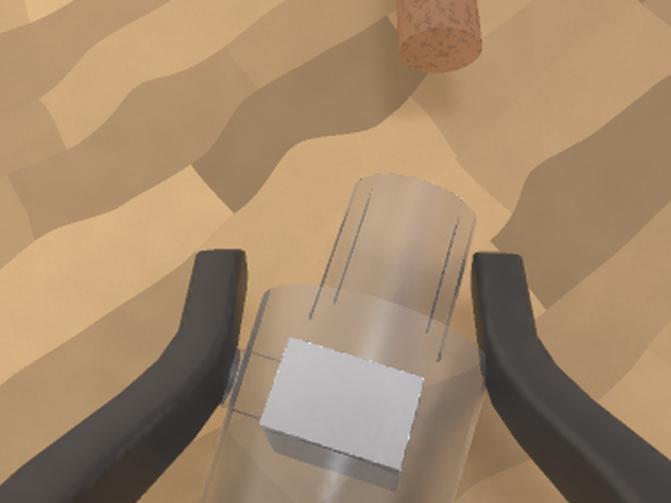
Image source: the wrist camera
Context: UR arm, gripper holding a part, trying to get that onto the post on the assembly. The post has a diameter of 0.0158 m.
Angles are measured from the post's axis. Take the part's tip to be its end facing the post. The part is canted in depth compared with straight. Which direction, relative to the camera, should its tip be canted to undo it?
Toward the camera

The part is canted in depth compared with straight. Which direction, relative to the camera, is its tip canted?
Away from the camera

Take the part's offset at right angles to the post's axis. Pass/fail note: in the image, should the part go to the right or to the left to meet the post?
To the right

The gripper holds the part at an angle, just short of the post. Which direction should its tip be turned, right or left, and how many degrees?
Left, 18 degrees

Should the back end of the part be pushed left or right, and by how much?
Right, 18°

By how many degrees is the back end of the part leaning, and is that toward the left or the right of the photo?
18°, toward the left.
